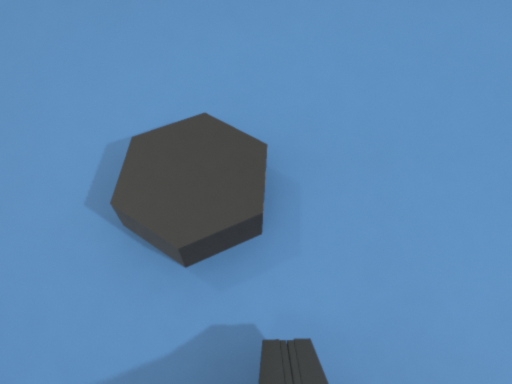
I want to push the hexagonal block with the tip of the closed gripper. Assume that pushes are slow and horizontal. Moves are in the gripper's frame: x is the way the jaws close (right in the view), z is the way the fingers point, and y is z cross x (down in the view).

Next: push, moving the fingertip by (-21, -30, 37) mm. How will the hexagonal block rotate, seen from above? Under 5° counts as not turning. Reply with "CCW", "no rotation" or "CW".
no rotation

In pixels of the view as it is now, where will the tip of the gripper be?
(216, 220)

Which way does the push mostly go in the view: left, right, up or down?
up

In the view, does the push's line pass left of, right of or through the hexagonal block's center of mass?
Through it
